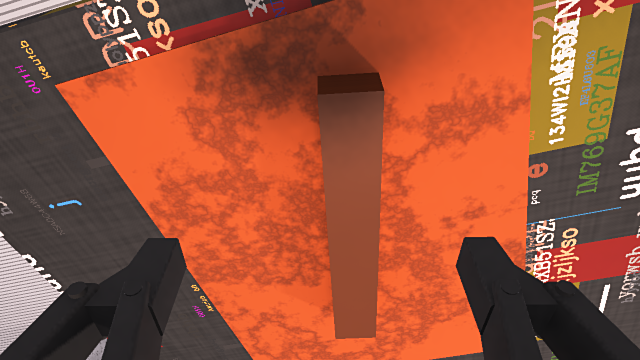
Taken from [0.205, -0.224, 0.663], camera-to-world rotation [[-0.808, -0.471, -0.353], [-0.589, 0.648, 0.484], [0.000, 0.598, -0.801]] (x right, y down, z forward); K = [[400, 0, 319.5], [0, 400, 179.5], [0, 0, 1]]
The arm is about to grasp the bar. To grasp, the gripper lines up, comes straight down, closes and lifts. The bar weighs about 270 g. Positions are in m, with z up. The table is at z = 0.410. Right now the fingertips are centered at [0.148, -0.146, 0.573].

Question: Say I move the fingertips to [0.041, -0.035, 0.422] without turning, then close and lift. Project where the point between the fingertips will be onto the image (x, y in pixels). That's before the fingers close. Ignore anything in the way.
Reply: [345, 245]

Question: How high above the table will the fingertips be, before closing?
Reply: 0.012 m

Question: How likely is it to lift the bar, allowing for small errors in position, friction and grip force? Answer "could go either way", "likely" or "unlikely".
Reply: likely
